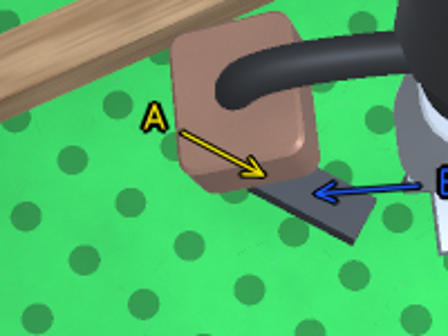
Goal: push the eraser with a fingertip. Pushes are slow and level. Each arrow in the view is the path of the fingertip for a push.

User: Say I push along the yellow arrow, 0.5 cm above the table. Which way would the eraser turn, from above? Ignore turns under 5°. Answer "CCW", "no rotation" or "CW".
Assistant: no rotation
